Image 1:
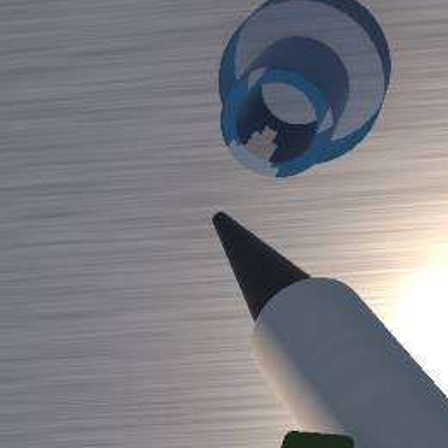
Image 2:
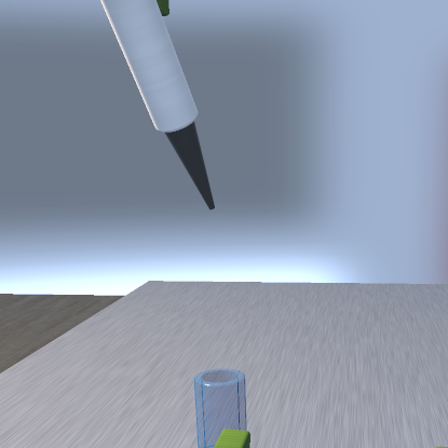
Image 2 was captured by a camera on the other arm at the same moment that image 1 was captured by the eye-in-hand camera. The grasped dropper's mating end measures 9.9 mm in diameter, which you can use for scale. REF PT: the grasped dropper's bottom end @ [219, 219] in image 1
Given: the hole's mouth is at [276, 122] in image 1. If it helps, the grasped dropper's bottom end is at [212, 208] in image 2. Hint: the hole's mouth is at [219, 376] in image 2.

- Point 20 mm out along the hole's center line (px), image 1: [258, 151]
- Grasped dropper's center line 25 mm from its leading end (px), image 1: [291, 310]
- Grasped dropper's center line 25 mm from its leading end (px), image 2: [183, 136]
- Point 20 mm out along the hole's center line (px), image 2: [217, 321]
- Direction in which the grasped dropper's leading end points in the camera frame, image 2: [0.27, 0.69, 0.67]
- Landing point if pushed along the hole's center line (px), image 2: [219, 377]
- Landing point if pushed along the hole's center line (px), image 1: [280, 121]
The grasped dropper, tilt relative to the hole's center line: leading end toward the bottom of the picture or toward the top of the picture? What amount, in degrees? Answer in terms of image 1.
10° up
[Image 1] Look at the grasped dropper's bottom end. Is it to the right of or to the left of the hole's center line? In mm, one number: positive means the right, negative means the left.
0.8
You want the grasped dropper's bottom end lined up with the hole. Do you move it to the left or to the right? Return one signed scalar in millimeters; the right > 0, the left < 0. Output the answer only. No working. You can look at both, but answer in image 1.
-0.8
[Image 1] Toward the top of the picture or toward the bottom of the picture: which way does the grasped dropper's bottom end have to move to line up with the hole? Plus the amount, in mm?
0.2 mm down
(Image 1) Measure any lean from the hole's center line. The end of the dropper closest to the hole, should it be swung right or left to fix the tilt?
It should be swung right.
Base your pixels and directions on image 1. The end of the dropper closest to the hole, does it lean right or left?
It leans left.
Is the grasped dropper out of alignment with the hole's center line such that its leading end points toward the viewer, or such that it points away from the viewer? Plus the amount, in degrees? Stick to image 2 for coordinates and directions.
24° away
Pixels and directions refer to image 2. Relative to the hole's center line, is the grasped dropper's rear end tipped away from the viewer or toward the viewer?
Toward
